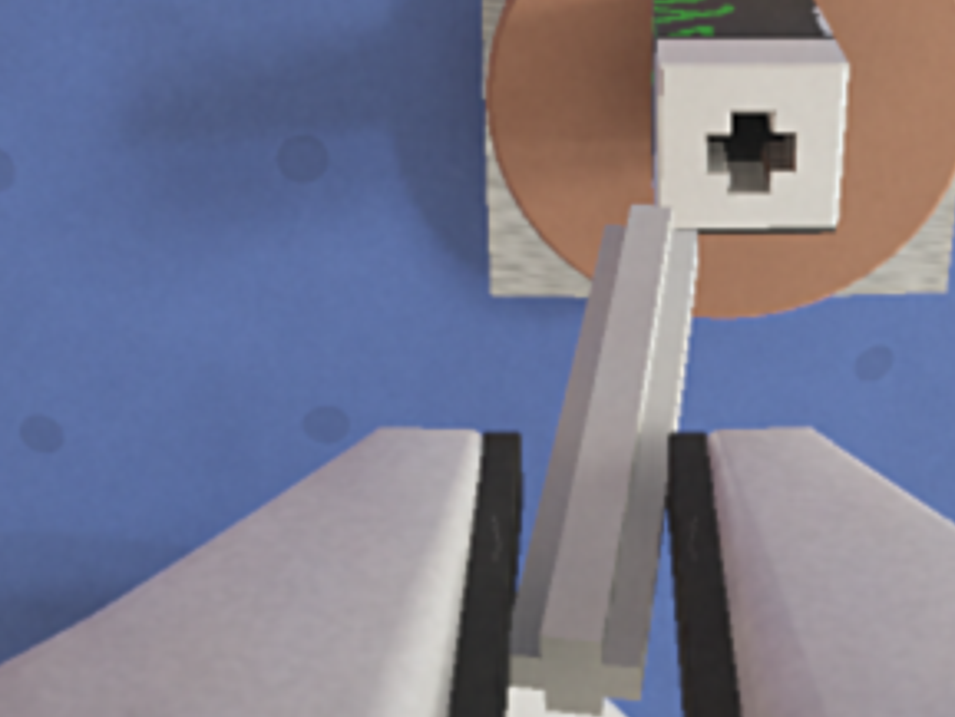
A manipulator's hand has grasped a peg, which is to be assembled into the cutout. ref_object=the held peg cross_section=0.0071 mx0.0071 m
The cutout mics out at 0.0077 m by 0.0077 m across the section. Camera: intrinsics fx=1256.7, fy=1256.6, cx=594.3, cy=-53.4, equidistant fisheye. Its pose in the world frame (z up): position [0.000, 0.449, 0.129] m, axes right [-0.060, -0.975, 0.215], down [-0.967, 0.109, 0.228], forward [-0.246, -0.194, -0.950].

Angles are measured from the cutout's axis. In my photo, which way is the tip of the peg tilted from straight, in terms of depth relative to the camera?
Toward the camera
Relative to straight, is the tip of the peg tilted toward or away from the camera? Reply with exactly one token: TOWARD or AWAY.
TOWARD
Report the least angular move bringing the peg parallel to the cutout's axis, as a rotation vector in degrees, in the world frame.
[7, 7, -2]
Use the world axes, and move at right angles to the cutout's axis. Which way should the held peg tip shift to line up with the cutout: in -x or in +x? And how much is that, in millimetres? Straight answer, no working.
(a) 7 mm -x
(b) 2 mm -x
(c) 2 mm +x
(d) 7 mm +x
c
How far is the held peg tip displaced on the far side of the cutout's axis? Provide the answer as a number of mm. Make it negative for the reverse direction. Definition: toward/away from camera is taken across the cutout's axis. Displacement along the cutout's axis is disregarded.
1
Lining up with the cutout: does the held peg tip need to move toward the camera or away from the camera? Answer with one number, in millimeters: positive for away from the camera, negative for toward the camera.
-1
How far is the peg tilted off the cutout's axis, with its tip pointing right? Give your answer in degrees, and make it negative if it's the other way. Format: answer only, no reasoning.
8
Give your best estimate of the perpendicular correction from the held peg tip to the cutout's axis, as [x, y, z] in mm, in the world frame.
[2.1, -8.6, 2.0]
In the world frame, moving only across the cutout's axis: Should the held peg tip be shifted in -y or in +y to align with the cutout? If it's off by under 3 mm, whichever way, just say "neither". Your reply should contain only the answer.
-y
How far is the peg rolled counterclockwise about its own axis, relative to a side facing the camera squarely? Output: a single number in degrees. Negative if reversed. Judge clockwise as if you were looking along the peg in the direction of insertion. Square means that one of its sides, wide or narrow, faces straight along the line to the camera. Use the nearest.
7
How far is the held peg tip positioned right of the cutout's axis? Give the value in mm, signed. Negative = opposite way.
-9
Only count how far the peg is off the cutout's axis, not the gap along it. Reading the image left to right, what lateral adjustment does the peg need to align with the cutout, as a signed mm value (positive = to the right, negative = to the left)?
+9 mm
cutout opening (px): (750, 153)
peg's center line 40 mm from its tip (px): (573, 668)
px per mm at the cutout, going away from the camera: 10.7
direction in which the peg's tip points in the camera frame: [0.14, -0.36, 0.92]
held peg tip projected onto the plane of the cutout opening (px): (648, 182)
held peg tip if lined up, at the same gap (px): (765, 212)
